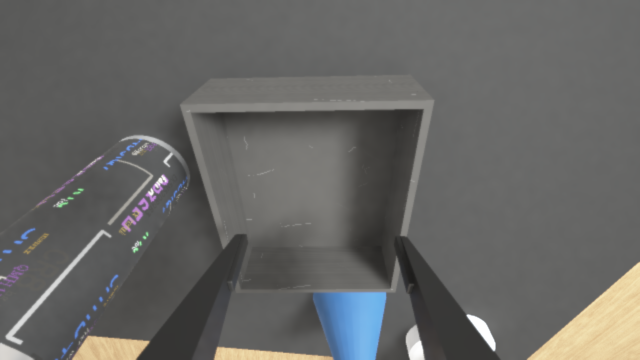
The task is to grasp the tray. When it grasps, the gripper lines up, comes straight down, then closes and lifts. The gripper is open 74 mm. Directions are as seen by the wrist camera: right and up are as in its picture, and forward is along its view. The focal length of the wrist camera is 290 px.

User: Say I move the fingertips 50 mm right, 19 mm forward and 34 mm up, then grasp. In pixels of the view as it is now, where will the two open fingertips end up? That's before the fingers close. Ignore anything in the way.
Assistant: (343, 170) and (473, 172)

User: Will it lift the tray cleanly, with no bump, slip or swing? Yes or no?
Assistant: Yes

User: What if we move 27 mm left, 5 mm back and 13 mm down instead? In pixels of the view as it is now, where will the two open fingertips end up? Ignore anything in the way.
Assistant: (189, 266) and (341, 268)

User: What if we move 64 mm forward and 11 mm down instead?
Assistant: (269, 235) and (371, 236)

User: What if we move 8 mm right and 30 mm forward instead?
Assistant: (272, 228) and (394, 229)

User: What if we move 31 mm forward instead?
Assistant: (260, 227) and (381, 229)

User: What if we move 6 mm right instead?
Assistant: (258, 238) and (405, 239)

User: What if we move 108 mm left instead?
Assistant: (34, 238) and (180, 239)

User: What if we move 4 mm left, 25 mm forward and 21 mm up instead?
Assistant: (251, 194) and (377, 195)

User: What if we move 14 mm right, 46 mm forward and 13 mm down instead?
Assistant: (286, 244) and (397, 245)
